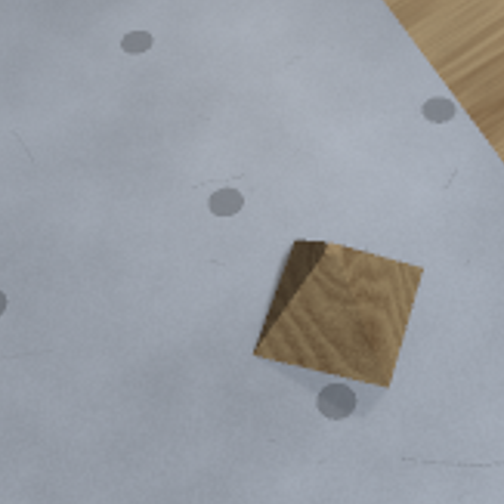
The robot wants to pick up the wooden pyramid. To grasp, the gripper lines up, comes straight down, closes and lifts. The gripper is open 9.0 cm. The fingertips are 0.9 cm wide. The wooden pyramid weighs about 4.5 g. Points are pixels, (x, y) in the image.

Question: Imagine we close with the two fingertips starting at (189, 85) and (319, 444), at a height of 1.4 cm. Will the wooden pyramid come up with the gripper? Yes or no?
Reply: No
